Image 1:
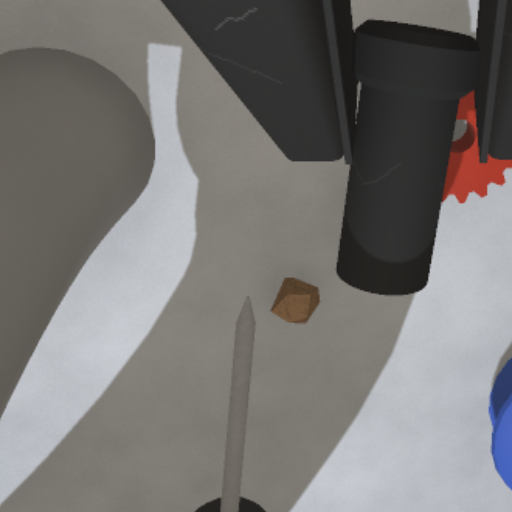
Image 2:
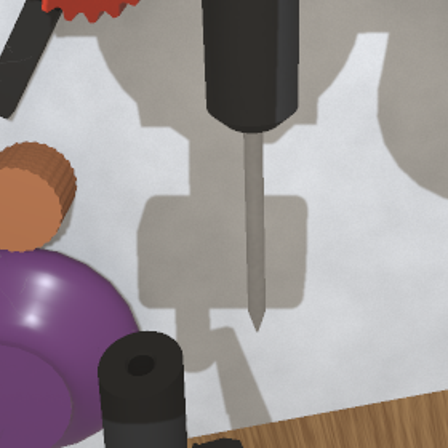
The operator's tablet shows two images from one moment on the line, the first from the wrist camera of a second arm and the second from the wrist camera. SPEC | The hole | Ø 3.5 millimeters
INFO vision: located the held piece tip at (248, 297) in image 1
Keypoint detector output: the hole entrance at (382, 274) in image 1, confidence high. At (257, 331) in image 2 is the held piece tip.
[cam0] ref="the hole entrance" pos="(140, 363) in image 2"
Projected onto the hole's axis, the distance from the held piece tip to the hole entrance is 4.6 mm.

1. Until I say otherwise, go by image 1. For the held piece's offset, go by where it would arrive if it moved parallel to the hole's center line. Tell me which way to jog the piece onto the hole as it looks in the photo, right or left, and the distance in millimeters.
Right, 15.6 millimeters

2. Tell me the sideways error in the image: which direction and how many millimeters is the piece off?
Left, 15.6 mm

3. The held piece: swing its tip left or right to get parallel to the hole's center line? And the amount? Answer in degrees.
1 degree right

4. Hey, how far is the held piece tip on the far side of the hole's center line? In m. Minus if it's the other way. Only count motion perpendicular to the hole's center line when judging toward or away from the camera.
-0.0004

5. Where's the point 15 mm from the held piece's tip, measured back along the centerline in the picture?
(238, 405)

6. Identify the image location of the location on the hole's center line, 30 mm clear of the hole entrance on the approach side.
(350, 478)

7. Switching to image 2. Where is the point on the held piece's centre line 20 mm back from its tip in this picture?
(254, 201)

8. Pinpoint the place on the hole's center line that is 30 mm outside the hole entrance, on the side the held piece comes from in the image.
(126, 165)

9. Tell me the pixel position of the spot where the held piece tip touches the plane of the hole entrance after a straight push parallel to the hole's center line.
(257, 358)

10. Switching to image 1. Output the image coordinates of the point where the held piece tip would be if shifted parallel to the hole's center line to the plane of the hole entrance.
(251, 261)
